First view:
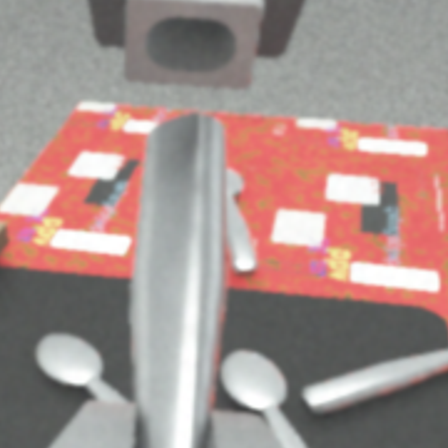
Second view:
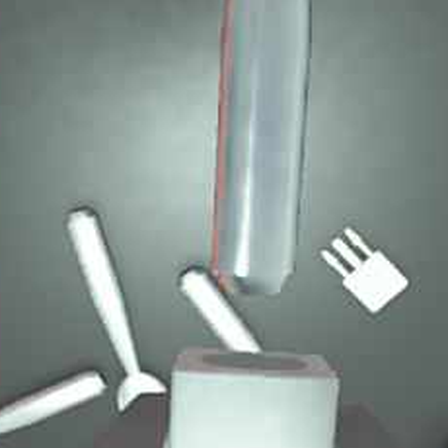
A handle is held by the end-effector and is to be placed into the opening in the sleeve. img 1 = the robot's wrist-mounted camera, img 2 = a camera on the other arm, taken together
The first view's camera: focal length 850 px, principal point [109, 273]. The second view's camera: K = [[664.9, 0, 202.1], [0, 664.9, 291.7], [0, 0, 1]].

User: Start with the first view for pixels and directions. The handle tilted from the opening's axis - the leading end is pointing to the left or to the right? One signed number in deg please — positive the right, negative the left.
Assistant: -0.4

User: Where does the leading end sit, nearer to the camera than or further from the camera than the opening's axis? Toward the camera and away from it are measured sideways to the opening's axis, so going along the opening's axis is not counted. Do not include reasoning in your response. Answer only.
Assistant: Further

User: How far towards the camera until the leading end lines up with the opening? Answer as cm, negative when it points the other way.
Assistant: 1.18

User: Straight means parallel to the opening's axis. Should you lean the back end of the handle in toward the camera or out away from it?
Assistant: away

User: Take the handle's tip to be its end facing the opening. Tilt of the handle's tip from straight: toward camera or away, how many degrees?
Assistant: Away, 5.7°

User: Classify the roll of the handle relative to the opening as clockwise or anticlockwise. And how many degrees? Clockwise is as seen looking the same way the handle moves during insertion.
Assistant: Anticlockwise, 22.6°
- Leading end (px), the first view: [185, 127]
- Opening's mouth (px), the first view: [190, 45]
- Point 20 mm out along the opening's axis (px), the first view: [186, 111]
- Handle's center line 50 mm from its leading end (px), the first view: [177, 310]
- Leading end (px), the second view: [252, 291]
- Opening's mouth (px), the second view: [253, 361]
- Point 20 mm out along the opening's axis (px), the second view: [260, 244]
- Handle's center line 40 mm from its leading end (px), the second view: [265, 67]
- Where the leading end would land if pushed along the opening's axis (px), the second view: [249, 349]
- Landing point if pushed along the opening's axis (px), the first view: [187, 92]
